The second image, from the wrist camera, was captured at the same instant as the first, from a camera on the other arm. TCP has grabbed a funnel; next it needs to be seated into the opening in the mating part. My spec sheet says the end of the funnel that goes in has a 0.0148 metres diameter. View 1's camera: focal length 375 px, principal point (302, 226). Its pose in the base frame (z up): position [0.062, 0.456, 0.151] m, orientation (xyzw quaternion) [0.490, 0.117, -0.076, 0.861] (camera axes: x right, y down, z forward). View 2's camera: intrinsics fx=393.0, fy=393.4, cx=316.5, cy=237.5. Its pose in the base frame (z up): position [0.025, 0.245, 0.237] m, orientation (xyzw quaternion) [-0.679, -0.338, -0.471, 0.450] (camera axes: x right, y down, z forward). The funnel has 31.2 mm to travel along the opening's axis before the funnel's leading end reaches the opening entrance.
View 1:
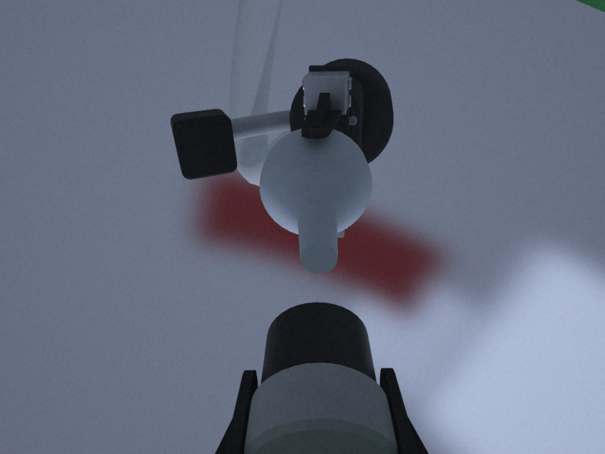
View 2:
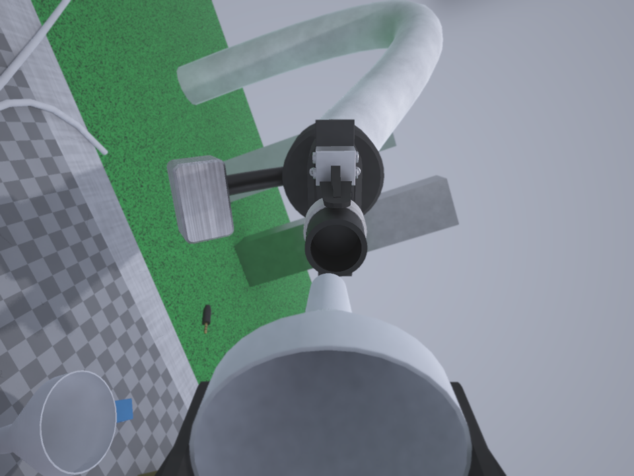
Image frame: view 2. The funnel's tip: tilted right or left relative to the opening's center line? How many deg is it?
0.1° right
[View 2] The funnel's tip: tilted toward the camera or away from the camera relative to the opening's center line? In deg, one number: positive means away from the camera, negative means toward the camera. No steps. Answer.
0.2
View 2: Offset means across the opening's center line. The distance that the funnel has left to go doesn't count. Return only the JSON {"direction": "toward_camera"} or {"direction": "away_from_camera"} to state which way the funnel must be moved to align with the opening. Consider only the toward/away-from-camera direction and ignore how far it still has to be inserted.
{"direction": "toward_camera"}
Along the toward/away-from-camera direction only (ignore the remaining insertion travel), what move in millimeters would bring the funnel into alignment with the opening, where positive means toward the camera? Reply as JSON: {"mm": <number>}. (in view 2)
{"mm": 1.2}
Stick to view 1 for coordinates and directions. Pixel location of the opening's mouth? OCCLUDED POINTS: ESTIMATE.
(317, 340)
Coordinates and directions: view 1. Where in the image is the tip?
(319, 258)
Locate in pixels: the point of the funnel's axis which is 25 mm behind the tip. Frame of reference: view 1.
(317, 220)
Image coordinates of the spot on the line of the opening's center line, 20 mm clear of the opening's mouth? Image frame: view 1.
(315, 289)
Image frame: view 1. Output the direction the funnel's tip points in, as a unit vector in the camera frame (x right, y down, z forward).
[-0.01, 0.50, -0.87]
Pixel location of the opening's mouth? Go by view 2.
(336, 248)
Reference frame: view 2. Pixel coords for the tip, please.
(328, 289)
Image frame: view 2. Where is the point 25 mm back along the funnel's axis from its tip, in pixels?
(328, 334)
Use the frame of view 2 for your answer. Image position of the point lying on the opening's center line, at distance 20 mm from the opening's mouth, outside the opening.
(337, 270)
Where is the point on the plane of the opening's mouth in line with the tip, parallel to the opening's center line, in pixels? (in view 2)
(327, 251)
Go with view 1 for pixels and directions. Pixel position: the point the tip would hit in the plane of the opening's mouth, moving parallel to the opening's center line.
(322, 331)
